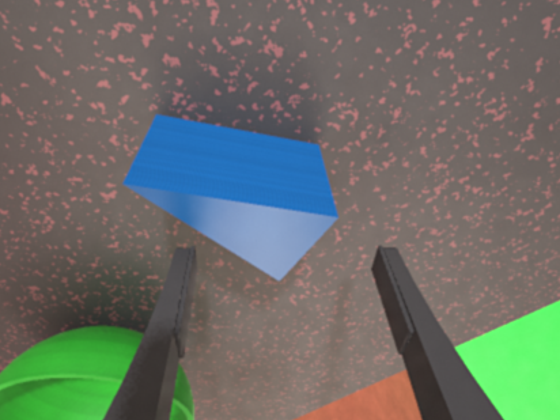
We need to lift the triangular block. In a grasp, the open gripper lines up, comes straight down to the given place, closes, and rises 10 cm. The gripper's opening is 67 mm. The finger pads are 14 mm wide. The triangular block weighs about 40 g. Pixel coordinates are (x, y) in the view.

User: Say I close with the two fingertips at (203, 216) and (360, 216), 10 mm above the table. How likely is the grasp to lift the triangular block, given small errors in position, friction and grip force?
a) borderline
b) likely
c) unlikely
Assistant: a
